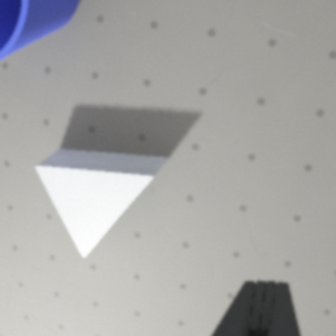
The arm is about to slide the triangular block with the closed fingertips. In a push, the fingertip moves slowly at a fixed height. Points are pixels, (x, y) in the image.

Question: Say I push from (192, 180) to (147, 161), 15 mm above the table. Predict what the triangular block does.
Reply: It slides, and turns counterclockwise by about 15° (seen from above).
